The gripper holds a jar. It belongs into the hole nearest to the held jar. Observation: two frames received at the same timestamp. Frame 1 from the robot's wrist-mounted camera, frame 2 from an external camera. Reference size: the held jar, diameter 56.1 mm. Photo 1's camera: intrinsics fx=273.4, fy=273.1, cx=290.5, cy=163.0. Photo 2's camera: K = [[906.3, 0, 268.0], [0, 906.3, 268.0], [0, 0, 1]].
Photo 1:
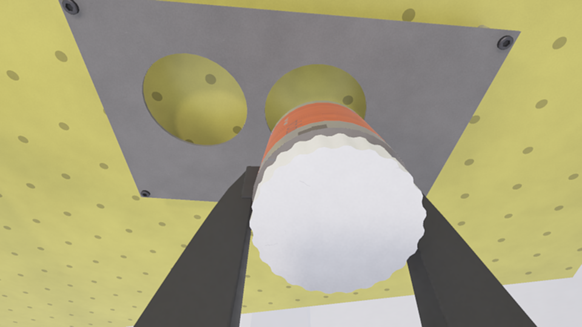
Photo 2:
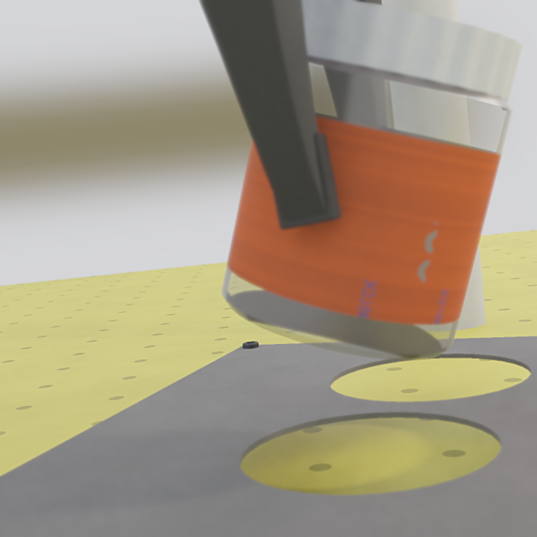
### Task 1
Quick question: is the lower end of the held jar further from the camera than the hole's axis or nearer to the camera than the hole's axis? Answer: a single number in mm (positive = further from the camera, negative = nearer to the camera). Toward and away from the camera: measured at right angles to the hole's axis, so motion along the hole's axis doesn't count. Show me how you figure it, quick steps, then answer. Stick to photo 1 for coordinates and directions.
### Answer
Photo 1: leading end at (319, 151), hole at (315, 114)
Photo 2: leading end at (334, 321), hole at (368, 447)
Let g be the gap along the axis, d the offset away from photo 1's camera, and s the offset to the right in photo 1
s ≈ 0.6 mm
In photo 1 it looks 20.3 mm out along the axis: 0.51 g + 0.86 d = 20.3
In photo 2 it looks 30.0 mm out along the axis: 0.95 g + 0.03 d - 0.3 s = 30.0
Solving: g = 31.6 mm, d = 4.9 mm
=> 4.9

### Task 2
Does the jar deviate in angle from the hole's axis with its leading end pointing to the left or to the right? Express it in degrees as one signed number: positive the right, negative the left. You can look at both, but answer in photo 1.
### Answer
-2

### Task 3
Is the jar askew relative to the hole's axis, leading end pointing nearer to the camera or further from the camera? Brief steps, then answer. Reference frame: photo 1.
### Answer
Leading end at (319, 151)
50 mm back along its center line: (329, 195)
If it were straight, that would be at (326, 227)
The difference has a component of 25.9 px nearer to the camera
At about 1.64 px/mm, that's 25.9 / 1.64 = 15.8 mm
Its tail end leans asin(15.8 / 50) = 18° that way, so its leading end points further from the camera
=> Further
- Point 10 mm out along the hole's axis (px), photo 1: (315, 122)
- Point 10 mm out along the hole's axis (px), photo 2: (364, 407)
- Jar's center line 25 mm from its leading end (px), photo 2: (358, 220)
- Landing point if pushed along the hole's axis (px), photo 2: (347, 449)
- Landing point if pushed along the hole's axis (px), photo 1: (316, 121)
